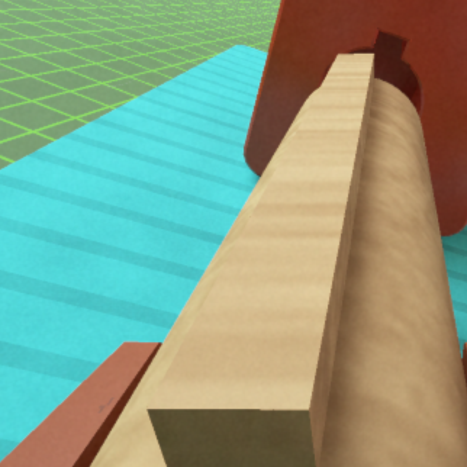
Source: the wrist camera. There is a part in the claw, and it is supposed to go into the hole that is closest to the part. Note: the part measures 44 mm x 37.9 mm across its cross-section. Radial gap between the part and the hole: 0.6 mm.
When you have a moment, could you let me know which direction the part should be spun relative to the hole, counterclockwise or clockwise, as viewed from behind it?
Clockwise
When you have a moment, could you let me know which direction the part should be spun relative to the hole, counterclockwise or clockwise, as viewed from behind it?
Clockwise
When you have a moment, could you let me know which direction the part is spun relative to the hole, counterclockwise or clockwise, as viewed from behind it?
Counterclockwise
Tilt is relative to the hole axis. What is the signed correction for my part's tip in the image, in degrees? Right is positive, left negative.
2.5°
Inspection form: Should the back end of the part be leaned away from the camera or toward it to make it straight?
The back end should be leaned 2.2° toward the camera.
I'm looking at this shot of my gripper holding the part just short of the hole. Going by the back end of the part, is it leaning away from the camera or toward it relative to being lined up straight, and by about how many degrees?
Away from the camera, 2.2°
